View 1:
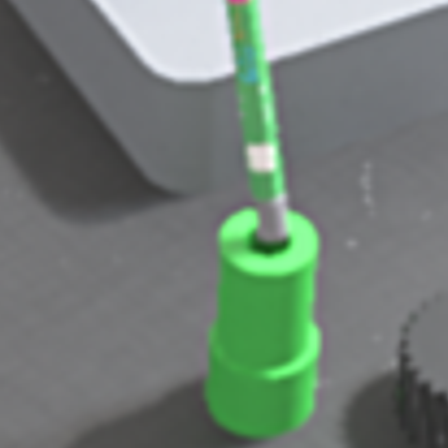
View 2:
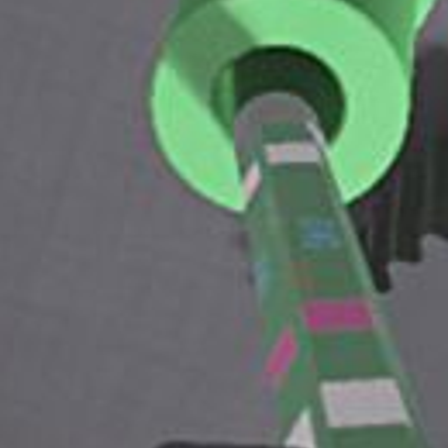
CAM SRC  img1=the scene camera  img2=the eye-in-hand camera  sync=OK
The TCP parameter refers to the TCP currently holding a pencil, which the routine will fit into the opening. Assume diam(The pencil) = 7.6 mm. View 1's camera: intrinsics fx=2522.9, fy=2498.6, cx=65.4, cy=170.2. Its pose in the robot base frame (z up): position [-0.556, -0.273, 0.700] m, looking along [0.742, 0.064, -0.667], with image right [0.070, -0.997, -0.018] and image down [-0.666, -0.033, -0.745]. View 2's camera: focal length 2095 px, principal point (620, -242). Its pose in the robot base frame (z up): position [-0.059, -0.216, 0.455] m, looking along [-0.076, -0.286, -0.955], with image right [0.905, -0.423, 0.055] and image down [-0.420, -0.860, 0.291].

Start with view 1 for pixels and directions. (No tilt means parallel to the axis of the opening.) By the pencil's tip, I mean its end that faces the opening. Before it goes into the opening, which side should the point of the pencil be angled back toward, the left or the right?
It should be angled back toward the left.
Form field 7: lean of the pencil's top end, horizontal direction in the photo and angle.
Left, 9°
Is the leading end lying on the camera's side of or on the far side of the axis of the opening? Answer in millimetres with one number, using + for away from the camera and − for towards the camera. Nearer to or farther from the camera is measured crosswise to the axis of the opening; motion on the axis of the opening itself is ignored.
-1
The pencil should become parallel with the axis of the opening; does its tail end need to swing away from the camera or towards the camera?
Towards
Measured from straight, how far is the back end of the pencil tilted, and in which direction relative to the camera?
15°, away from the camera
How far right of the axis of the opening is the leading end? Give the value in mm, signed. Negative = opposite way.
1
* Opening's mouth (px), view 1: (268, 240)
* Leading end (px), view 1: (273, 236)
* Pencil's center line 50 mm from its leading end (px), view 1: (248, 48)
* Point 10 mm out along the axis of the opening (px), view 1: (269, 209)
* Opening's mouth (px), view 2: (279, 105)
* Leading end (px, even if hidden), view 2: (275, 132)
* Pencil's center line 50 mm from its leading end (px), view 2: (317, 293)
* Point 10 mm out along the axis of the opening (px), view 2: (267, 158)
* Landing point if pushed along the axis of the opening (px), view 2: (277, 121)
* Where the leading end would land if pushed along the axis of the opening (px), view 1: (273, 242)
